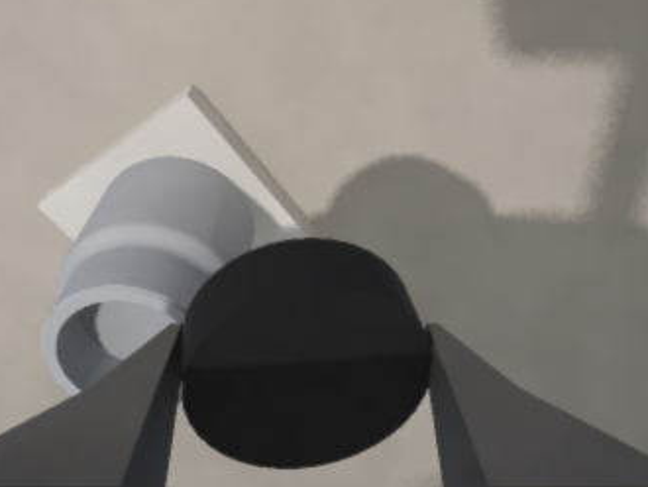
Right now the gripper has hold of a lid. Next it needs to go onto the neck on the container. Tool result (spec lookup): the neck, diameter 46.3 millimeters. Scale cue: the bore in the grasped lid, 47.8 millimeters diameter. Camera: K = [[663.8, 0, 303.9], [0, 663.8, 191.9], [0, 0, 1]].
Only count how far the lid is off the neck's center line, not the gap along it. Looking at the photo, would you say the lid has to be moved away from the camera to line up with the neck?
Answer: Yes
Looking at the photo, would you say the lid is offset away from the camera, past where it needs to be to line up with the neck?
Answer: No
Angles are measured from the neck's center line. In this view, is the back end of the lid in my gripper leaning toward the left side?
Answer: No
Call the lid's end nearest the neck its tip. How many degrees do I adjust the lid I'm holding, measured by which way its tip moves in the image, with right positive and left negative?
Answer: 10.6°
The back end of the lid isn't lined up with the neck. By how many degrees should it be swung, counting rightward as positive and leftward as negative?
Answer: -10.6°
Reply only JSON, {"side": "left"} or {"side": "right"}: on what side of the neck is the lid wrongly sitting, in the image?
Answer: {"side": "right"}
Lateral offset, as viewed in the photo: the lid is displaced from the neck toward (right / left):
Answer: Right
